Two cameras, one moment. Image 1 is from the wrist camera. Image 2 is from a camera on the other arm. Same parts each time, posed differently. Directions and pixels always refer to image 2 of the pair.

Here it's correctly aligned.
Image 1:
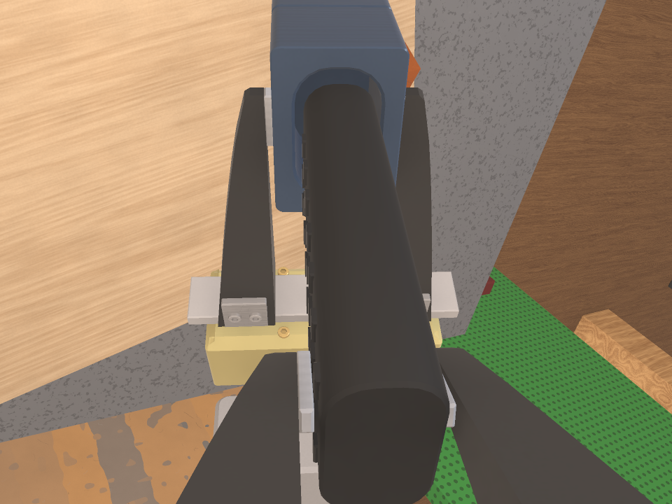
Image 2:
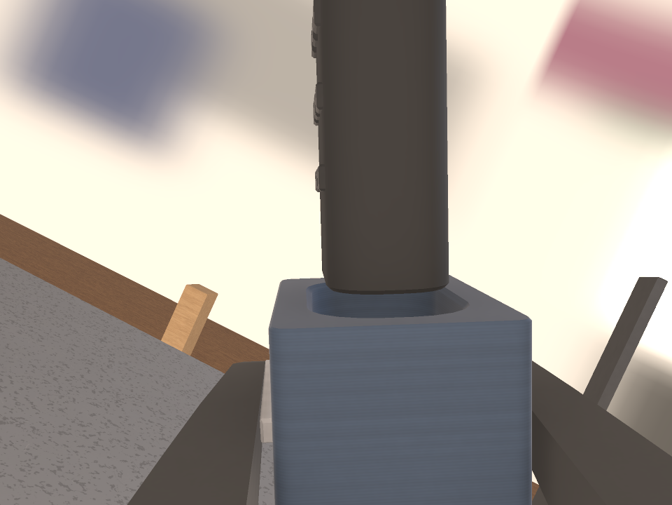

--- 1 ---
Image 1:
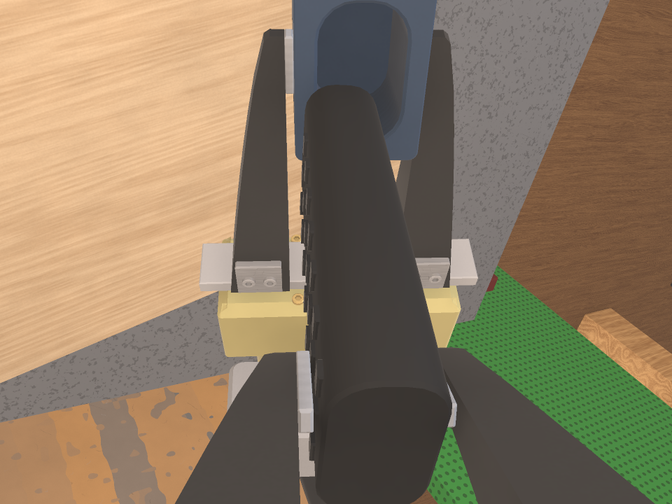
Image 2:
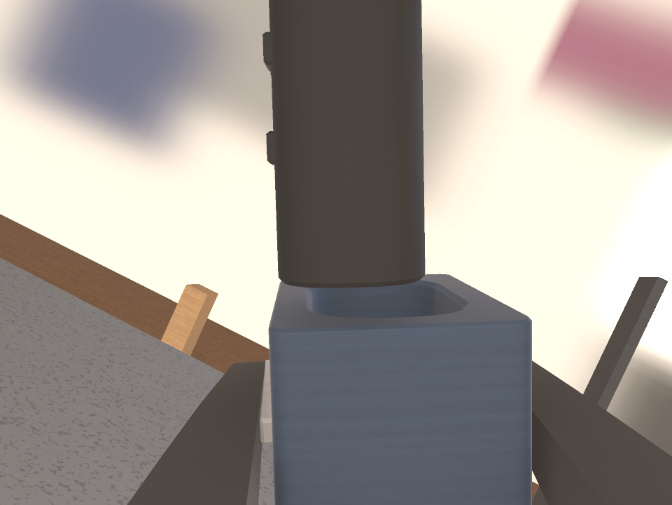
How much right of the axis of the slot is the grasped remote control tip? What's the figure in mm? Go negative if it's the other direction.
-5
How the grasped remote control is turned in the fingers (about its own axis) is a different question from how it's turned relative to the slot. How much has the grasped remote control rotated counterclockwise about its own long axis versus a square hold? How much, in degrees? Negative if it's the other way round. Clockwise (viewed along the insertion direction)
-3.0
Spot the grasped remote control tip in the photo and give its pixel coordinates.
(350, 271)
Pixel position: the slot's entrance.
(380, 294)

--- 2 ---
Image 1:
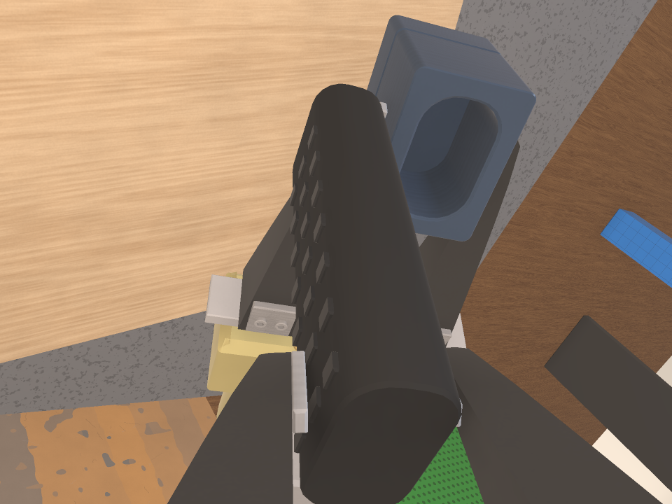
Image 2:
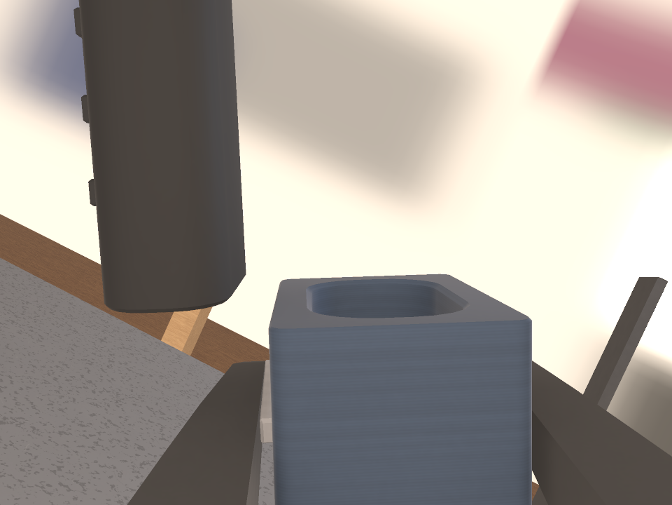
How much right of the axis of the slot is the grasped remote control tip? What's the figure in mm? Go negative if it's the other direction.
-33
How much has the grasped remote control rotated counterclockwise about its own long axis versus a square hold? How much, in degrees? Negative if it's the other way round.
-15.7
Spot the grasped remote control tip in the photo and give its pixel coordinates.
(183, 290)
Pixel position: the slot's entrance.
(380, 294)

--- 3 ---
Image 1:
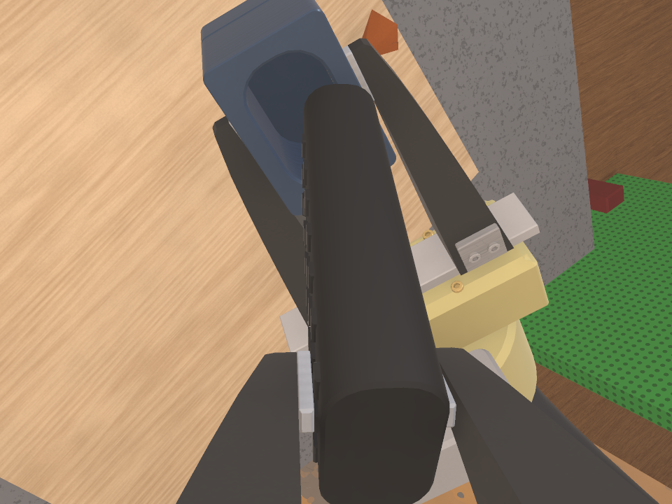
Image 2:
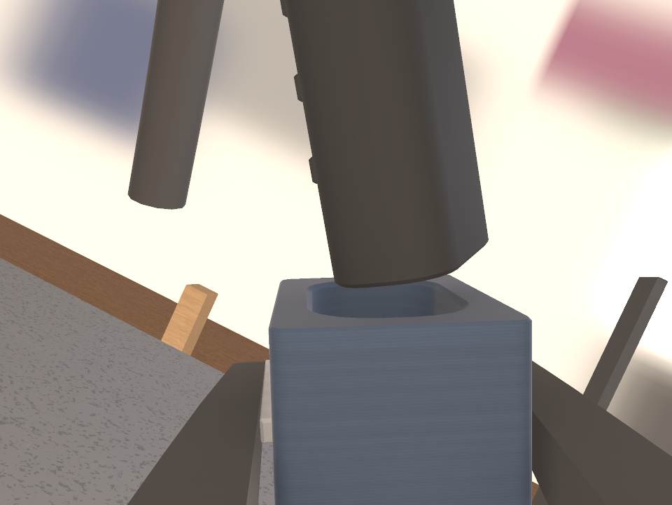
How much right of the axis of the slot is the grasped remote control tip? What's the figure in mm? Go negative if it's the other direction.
6
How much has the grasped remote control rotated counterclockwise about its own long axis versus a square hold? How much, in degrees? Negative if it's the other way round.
0.0
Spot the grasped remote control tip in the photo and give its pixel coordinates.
(417, 262)
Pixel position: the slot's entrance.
(380, 294)

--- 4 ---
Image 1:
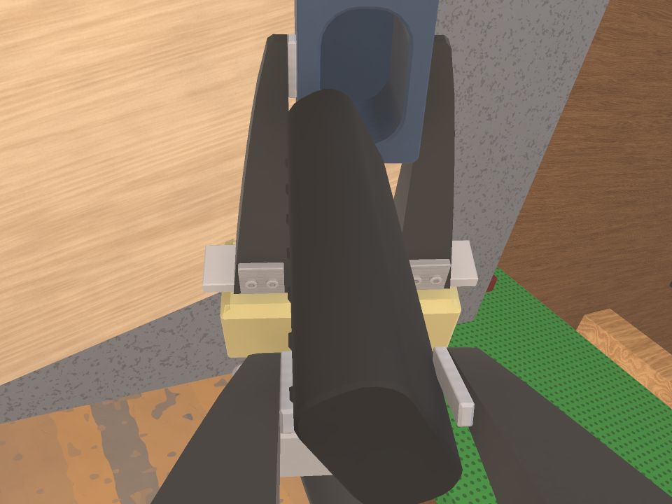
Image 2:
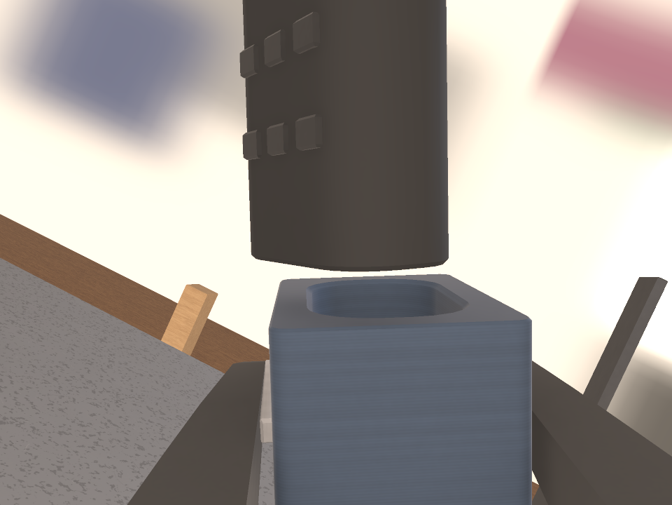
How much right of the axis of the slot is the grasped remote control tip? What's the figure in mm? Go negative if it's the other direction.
-6
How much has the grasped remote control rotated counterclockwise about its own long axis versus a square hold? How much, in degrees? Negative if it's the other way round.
28.1
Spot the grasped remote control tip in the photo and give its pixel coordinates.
(342, 260)
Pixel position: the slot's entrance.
(380, 294)
